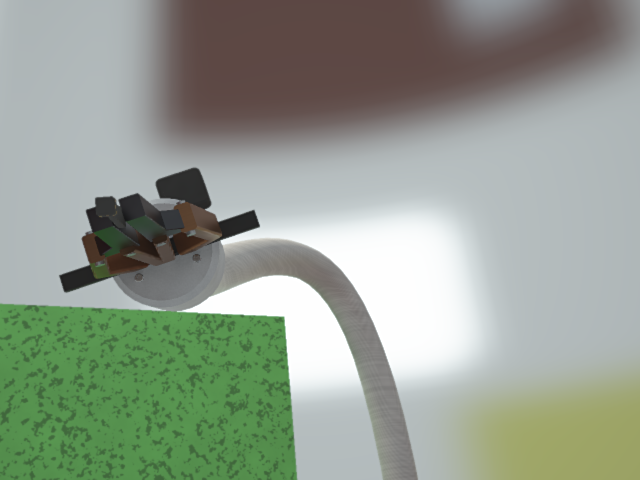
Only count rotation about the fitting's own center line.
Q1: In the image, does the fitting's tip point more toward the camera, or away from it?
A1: Toward
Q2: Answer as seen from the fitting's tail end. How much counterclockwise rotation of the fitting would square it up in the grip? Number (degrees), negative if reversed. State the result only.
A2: -14
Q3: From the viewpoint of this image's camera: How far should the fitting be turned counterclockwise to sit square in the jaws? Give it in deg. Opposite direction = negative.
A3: 14
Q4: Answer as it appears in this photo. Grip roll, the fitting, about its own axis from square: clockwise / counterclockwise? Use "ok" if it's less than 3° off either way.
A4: Clockwise
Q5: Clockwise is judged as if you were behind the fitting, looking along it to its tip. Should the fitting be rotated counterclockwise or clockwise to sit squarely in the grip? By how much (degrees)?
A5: Clockwise, 14°
